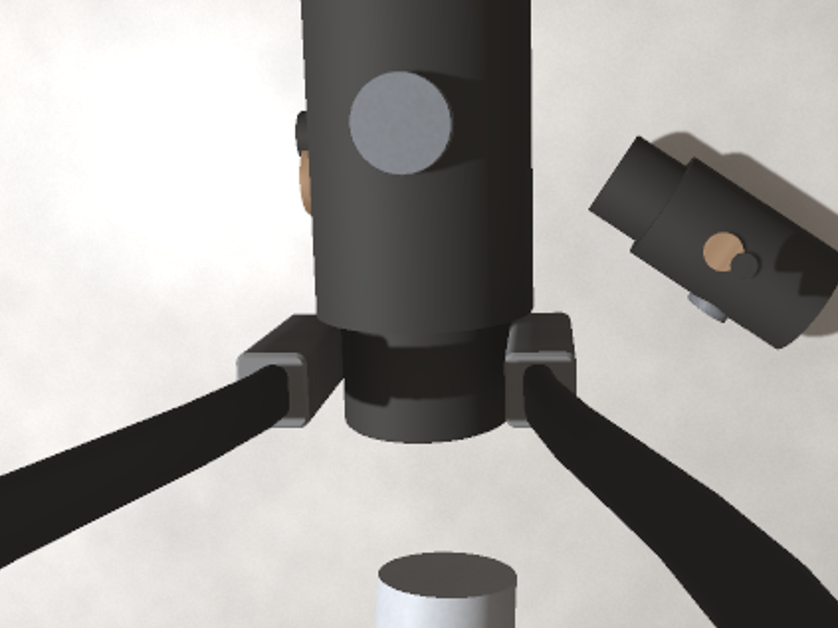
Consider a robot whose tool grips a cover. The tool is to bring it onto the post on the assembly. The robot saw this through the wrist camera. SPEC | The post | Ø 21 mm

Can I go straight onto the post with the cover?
Not yet. Swing the cover's tail end 4.2° right and 10.8° farther from the camera, pivoting on its leading end. Shift the cover 4.1 mm right and 7.3 mm closer to the camera. Then push it straight on.
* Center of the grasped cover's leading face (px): (429, 413)
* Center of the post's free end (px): (448, 573)
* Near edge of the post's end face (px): (447, 598)
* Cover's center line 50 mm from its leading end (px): (420, 97)
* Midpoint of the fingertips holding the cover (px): (430, 344)
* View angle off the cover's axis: 70.9°
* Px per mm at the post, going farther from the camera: 2.2
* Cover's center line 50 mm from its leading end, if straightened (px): (444, 105)
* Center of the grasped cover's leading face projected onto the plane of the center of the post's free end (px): (422, 557)
